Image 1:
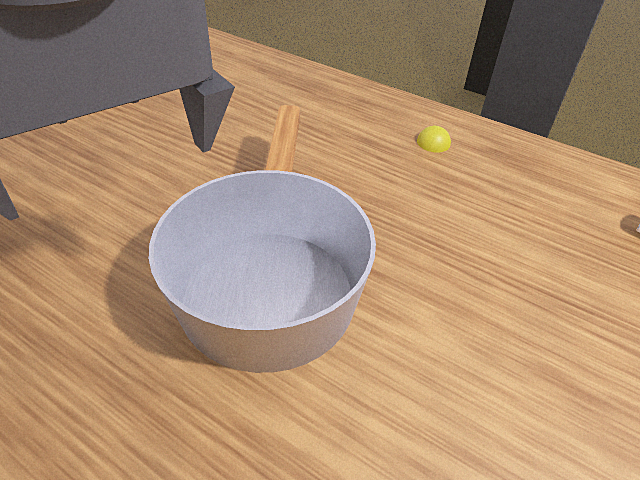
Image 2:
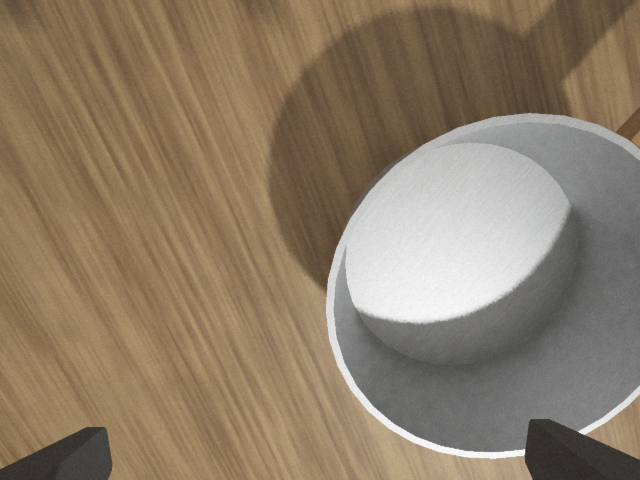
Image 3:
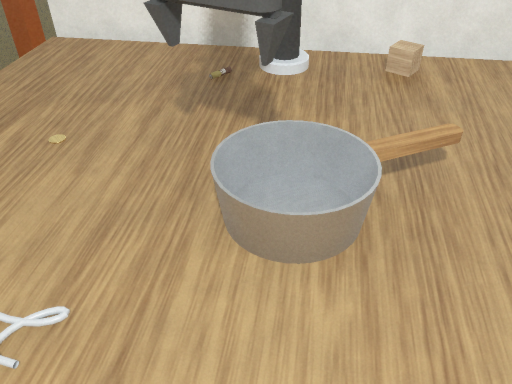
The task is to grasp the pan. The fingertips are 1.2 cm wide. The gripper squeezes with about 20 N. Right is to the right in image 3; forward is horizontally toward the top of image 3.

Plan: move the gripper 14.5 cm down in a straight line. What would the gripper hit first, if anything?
The pan
